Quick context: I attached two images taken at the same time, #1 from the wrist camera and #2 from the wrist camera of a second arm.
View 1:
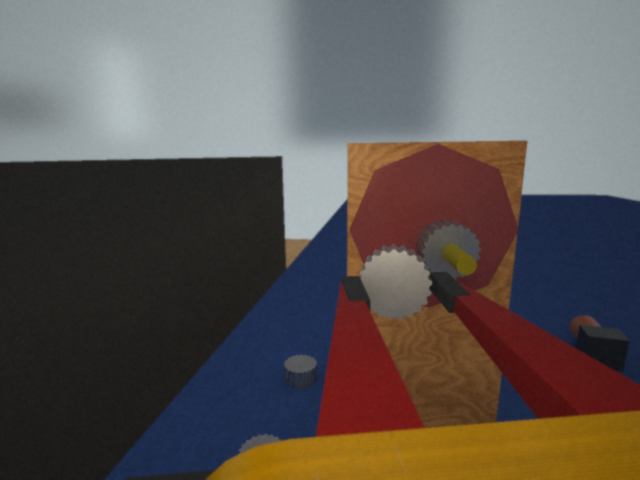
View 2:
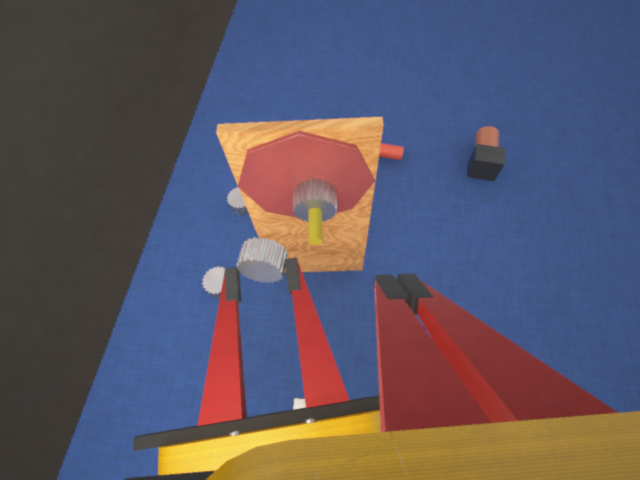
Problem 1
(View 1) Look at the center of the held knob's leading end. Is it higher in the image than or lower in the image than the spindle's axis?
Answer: Lower
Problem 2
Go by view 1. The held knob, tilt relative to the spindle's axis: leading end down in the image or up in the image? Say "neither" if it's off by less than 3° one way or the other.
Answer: Down
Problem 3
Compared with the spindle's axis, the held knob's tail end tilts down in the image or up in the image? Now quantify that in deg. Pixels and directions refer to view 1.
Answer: 6° up
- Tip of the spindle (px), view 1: (466, 265)
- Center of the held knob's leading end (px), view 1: (394, 276)
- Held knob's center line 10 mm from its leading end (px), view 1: (394, 282)
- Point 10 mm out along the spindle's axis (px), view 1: (475, 273)
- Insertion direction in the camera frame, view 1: [0.05, -0.23, 0.97]
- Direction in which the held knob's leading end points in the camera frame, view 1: [0.19, -0.13, 0.97]
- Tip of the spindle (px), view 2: (315, 241)
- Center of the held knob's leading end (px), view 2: (265, 250)
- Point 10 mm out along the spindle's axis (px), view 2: (315, 257)
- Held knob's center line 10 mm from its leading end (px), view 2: (261, 265)
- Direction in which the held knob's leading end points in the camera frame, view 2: [0.13, -0.83, 0.55]
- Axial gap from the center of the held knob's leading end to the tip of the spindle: 2 mm
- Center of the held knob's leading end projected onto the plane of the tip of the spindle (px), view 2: (265, 246)
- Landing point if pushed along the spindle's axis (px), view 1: (393, 274)
